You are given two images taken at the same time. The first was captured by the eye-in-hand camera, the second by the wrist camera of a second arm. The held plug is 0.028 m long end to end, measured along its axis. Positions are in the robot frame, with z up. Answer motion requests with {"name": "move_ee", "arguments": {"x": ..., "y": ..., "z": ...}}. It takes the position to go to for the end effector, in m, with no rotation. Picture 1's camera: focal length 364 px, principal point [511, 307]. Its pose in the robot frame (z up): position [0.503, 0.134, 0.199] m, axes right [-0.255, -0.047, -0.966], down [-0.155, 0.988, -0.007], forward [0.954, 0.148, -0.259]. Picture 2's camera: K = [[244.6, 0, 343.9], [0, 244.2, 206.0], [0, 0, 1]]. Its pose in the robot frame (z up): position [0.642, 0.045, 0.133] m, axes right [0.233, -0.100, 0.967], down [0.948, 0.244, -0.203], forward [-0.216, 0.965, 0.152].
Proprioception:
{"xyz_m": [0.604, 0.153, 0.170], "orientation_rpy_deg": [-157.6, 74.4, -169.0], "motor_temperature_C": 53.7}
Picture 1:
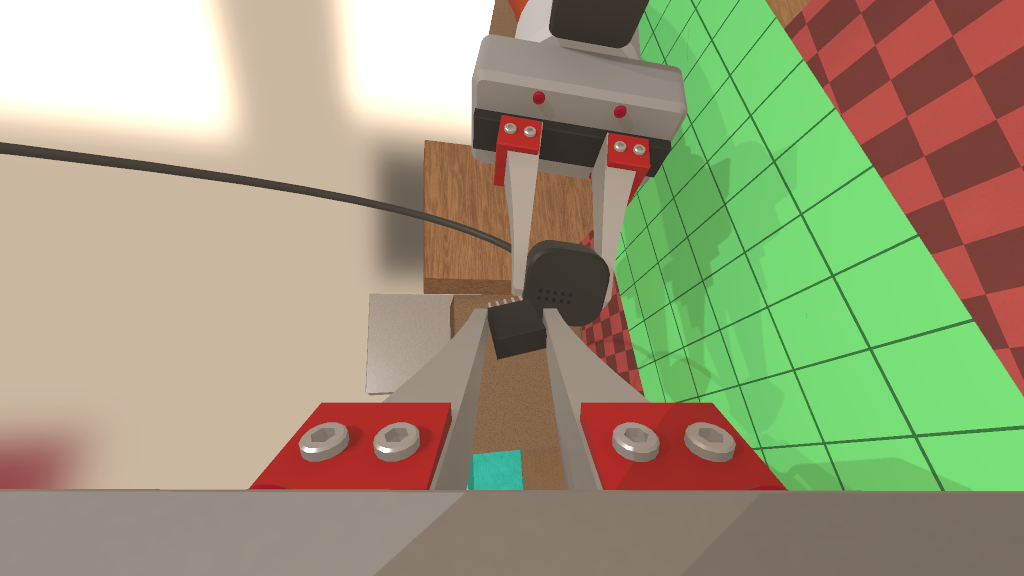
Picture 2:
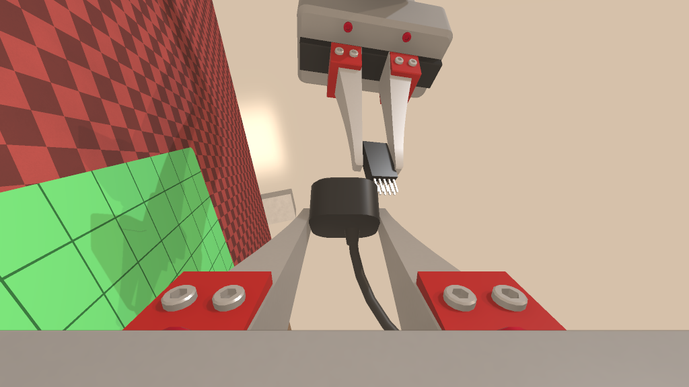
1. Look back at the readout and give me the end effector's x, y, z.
[0.604, 0.153, 0.170]
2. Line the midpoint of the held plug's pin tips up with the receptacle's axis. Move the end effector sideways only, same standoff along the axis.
{"name": "move_ee", "arguments": {"x": 0.599, "y": 0.151, "z": 0.154}}
